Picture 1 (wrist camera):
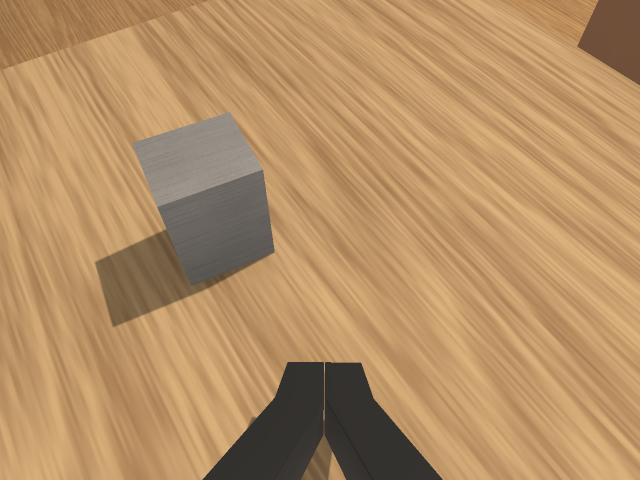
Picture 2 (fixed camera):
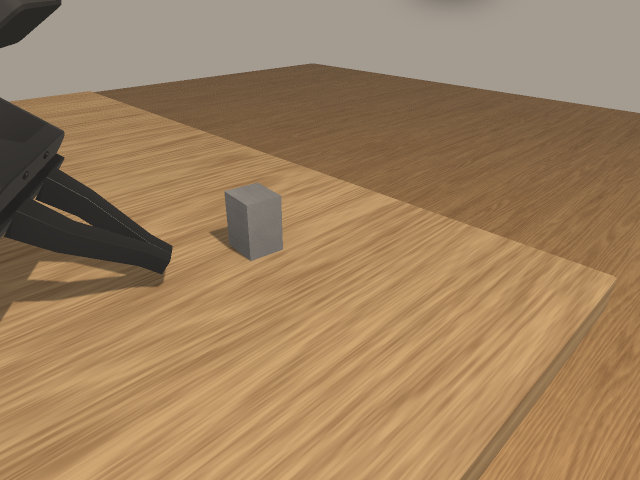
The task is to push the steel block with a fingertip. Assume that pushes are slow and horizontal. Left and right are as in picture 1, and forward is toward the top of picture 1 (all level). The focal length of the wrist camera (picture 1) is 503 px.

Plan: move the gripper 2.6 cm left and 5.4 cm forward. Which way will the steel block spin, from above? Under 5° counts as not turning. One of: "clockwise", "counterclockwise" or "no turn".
counterclockwise

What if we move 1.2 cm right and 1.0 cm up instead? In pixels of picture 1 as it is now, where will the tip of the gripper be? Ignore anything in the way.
(371, 365)

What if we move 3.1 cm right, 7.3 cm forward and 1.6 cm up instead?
(415, 148)

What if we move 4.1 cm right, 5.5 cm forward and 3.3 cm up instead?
(467, 146)

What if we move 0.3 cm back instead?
(324, 390)
